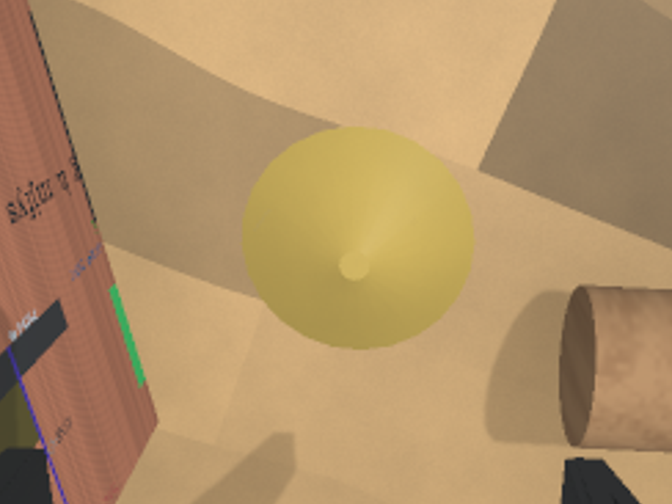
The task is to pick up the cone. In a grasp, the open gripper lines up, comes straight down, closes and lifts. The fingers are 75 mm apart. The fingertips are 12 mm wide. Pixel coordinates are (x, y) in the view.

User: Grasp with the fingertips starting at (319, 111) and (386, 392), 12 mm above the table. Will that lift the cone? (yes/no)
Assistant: no
